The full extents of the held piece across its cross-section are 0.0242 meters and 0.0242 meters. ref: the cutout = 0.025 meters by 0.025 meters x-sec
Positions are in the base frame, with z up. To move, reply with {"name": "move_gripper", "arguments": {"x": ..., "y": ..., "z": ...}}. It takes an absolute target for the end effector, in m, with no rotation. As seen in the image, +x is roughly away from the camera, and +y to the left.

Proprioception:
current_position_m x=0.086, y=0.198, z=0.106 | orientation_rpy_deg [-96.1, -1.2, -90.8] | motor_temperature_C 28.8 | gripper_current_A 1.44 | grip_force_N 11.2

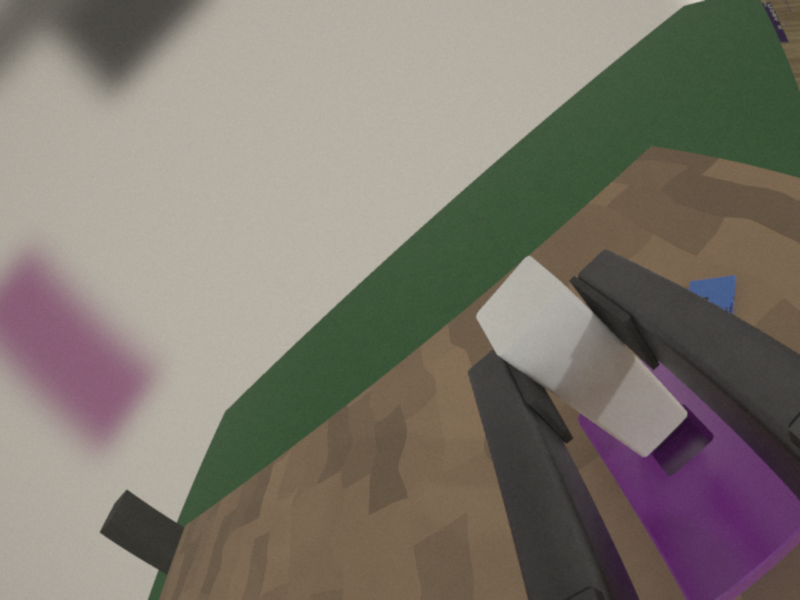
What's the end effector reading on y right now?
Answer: 0.198 m
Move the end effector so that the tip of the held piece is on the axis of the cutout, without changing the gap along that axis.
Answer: {"name": "move_gripper", "arguments": {"x": 0.080, "y": 0.194, "z": 0.106}}
